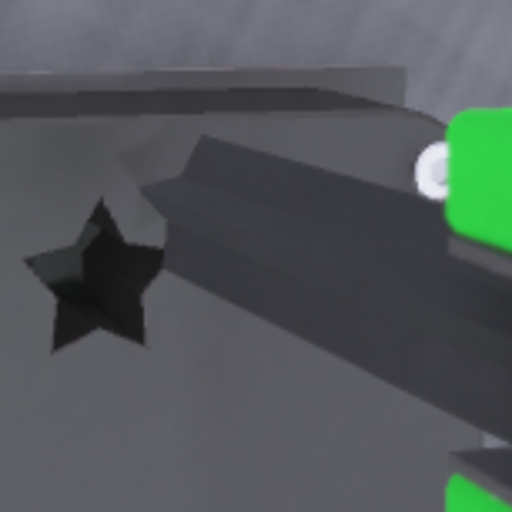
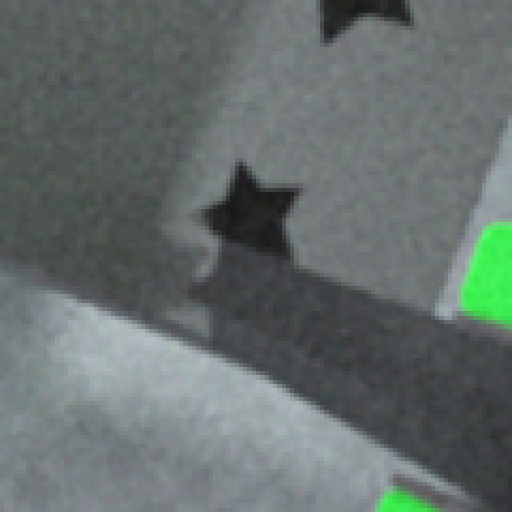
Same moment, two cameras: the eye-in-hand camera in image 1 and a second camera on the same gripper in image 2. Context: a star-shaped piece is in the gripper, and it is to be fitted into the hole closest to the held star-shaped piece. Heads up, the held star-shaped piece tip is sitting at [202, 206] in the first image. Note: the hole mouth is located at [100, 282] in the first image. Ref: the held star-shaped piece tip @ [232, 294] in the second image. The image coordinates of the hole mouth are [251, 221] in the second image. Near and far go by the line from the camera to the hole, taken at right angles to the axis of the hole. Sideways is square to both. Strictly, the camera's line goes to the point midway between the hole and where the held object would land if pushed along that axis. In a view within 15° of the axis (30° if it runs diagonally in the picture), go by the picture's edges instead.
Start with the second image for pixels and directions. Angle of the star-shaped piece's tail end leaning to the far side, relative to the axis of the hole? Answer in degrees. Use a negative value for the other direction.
0

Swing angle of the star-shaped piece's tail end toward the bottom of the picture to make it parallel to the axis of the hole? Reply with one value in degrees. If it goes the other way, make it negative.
-1

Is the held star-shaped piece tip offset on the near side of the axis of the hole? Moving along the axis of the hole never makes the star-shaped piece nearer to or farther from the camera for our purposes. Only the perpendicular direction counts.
yes

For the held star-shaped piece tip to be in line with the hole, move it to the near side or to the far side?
far side
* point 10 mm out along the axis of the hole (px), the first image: [135, 305]
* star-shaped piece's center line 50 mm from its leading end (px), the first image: [506, 324]
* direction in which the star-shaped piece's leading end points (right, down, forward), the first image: [-0.33, 0.02, 0.94]
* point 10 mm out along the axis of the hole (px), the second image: [285, 229]
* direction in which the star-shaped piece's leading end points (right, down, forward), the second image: [-0.31, -0.02, 0.95]
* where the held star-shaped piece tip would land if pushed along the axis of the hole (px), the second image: [188, 277]
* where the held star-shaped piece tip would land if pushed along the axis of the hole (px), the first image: [148, 182]

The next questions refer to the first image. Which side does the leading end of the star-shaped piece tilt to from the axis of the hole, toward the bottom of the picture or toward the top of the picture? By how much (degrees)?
down, 1 degree
